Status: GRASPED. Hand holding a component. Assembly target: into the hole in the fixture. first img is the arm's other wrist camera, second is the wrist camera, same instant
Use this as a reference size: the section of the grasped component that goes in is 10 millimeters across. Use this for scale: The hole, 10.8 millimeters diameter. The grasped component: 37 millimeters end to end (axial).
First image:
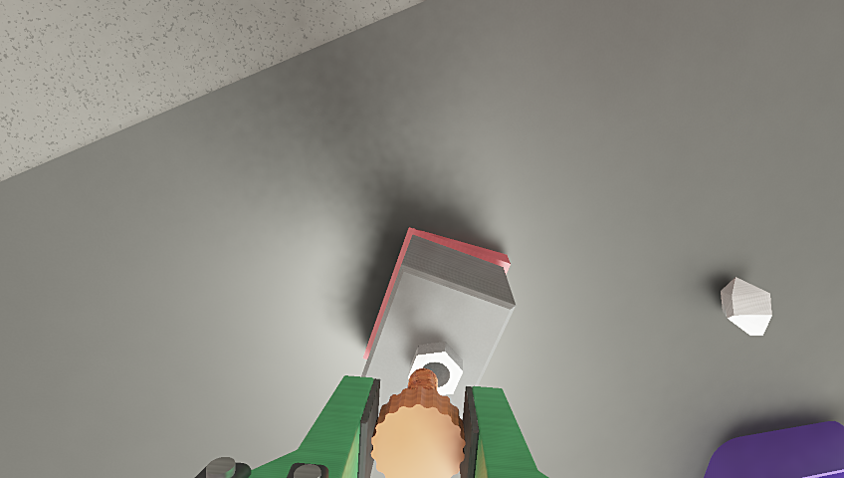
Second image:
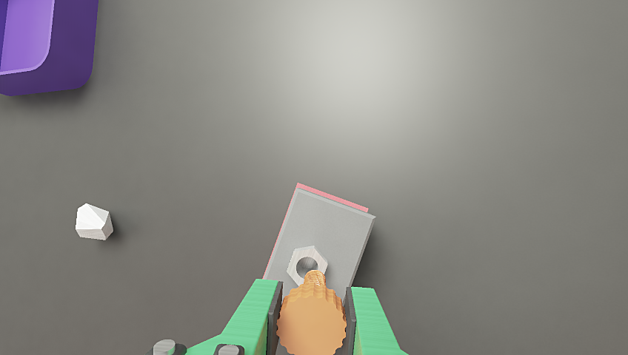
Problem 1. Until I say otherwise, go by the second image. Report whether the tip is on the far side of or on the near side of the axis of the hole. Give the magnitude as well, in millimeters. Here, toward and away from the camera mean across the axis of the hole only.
3.0 mm to the far side
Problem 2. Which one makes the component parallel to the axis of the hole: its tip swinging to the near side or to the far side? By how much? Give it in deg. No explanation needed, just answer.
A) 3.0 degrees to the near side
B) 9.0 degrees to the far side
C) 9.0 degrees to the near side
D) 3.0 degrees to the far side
B
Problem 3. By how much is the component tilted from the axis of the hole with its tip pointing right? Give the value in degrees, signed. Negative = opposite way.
2.0
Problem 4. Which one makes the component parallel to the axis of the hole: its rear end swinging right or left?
Right
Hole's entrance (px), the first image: (435, 374)
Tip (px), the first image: (423, 381)
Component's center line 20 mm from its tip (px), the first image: (420, 412)
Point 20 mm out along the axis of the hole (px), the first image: (432, 412)
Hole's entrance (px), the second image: (307, 267)
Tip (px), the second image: (315, 279)
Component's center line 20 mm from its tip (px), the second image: (313, 302)
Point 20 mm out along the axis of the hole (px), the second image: (306, 280)
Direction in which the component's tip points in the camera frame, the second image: [0.03, -0.15, 0.99]
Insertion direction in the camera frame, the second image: [-0.01, 0.01, 1.00]
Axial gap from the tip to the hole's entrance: 8.3 mm
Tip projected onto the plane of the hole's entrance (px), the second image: (314, 274)
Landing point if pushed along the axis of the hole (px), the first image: (424, 367)
